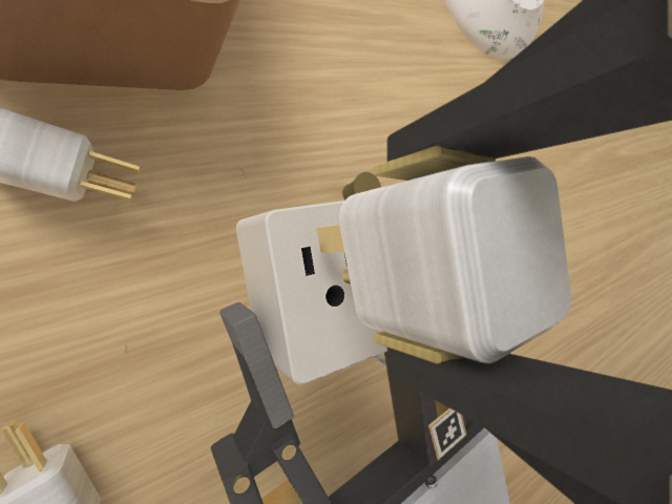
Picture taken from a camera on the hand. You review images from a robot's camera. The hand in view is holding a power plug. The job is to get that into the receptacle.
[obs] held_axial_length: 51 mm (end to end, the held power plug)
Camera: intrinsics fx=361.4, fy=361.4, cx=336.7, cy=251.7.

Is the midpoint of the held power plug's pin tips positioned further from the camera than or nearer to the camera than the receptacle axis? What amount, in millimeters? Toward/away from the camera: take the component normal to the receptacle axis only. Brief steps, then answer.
Tip at [344, 253], receptacle at [331, 275]
Gap along the axis ≈ 4.2 mm
Pushed straight in, it lands at [337, 253]
Its miss has a component of 3.7 px further from the camera
Scale that way ≈ 3.18 px/mm
Offset = 3.7 / 3.18 = 1.2 mm
Answer: further, 1.2 mm
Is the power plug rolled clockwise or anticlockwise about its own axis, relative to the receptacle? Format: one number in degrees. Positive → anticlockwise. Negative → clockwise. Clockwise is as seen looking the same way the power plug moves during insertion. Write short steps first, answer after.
Across its tip, its midline runs from [339, 223] to [350, 283]
Matched to the receptacle, that would run from [340, 223] to [349, 283]
So it's rolled about 2° anticlockwise
Answer: 2
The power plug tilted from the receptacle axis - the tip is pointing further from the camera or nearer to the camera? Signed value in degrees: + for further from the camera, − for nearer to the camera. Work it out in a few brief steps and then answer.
If it were straight, the power plug would be seen about 31° from end-on
It's seen about 31° from end-on
Its tail end leans 31 - 31 = 0°
Answer: 0
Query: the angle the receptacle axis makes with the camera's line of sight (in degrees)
29 degrees
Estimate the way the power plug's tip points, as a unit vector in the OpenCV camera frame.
[-0.50, 0.00, 0.87]
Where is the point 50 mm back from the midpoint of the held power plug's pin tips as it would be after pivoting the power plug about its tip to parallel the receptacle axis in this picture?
[520, 255]
